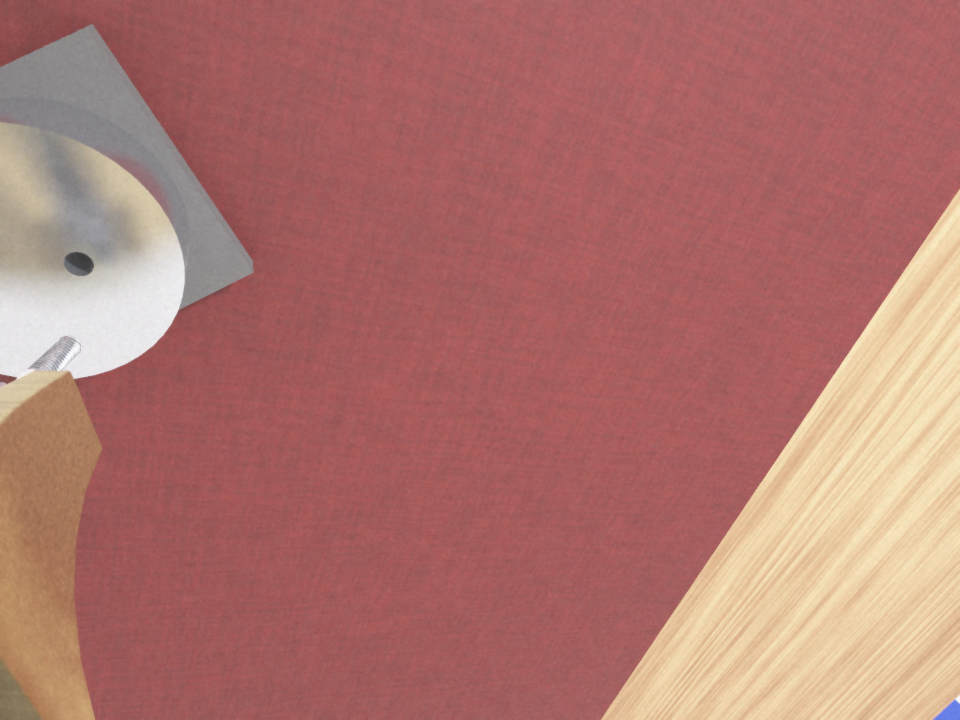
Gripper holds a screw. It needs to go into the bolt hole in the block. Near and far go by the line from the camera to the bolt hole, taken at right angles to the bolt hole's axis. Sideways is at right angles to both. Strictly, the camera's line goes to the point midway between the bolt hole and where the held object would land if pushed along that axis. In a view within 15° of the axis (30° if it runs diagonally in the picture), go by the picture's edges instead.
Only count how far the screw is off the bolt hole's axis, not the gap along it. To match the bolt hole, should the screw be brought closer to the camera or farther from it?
Closer
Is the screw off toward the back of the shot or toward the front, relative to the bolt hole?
Toward the back
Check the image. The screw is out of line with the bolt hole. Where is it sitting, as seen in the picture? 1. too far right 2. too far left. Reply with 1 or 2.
1
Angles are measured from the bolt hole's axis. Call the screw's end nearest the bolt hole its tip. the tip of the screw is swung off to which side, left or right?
right
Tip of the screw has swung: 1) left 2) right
2
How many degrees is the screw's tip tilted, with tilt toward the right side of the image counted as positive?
15.4°
